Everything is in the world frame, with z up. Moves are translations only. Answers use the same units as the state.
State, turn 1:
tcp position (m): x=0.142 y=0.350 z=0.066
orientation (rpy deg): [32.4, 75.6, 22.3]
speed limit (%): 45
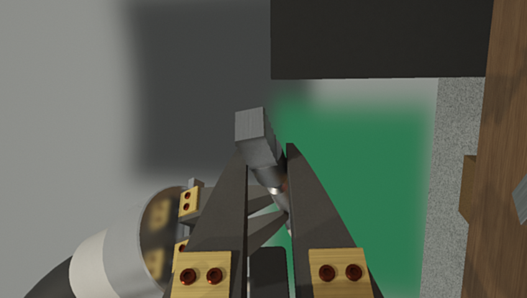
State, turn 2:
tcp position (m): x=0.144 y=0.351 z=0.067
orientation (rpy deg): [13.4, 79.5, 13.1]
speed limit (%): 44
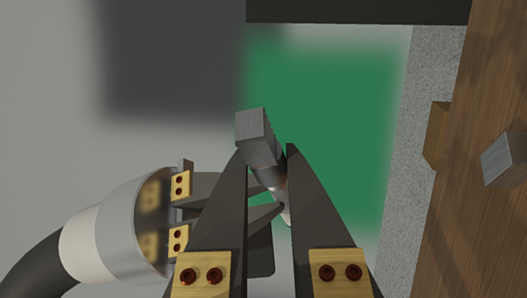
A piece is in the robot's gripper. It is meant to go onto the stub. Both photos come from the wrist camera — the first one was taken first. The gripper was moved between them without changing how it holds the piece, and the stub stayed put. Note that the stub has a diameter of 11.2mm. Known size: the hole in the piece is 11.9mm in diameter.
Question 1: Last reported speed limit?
44%

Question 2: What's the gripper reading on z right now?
0.067 m
